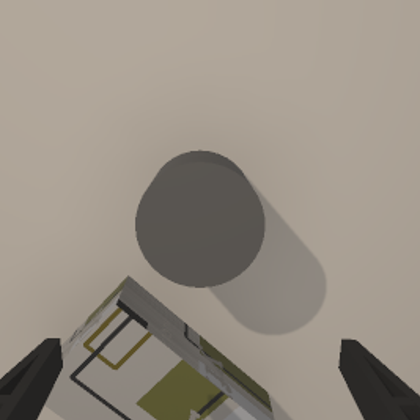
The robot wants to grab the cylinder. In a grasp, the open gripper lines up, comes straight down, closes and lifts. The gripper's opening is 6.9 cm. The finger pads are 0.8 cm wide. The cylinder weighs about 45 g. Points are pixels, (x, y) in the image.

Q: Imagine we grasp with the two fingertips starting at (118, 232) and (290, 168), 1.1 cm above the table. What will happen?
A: It's held firmly, and lifts cleanly.
